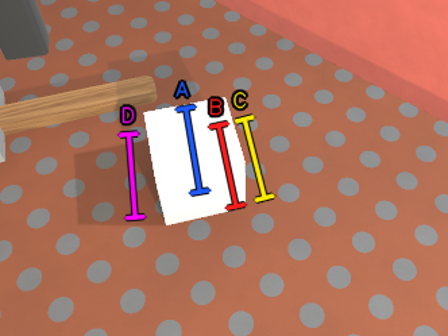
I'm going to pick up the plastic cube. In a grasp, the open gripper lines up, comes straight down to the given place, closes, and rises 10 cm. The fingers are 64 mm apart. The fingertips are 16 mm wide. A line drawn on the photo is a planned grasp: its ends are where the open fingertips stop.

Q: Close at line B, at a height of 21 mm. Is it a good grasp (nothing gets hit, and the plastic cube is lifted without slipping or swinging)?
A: Yes
